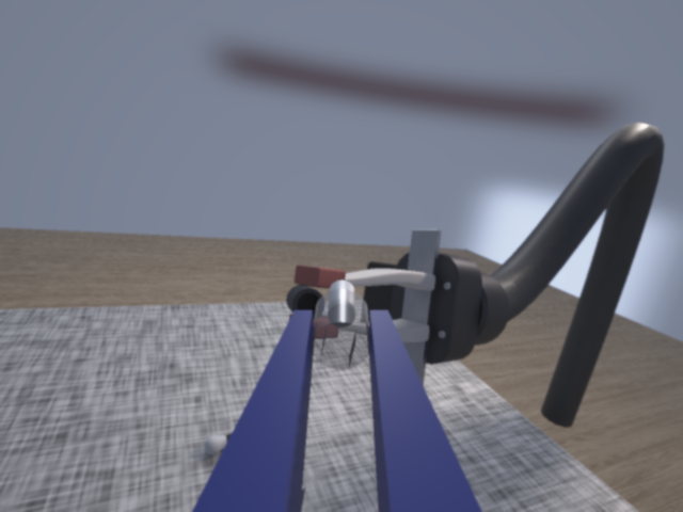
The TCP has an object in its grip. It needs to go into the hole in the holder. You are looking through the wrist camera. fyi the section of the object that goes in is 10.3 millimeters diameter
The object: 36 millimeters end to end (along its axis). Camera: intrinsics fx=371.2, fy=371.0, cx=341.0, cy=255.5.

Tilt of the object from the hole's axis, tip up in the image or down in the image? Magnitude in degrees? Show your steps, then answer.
Tip at [341, 290]
30 mm back along its center line: [341, 335]
If it were straight, that would be at [366, 298]
The difference has a component of 38.0 px down in the image
At about 2.94 px/mm, that's 38.0 / 2.94 = 12.9 mm
Its tail end leans asin(12.9 / 30) = 25° that way, so its tip points up in the image
So: 25° up

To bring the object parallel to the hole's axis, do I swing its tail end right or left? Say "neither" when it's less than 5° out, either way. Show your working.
Tip at [341, 290]
30 mm back along its center line: [341, 335]
If it were straight, that would be at [366, 298]
The difference has a component of 21.4 px left
At about 2.81 px/mm, that's 21.4 / 2.81 = 7.6 mm
Its tail end leans asin(7.6 / 30) = 15° that way, so its tip points right
So: Right

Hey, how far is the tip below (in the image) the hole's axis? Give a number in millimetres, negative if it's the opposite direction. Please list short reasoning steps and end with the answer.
Tip at [341, 290], hole at [308, 304]
Gap along the axis ≈ 30.8 mm
Pushed straight in, it lands at [325, 285]
Its miss has a component of 19.1 px up in the image
Scale that way ≈ 2.03 px/mm
Offset = 19.1 / 2.03 = 9.4 mm
So: -9.4
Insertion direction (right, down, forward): [-0.27, 0.00, 0.96]
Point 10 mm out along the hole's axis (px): [312, 307]
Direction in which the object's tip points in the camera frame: [0.01, -0.43, 0.90]
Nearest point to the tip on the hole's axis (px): [322, 314]
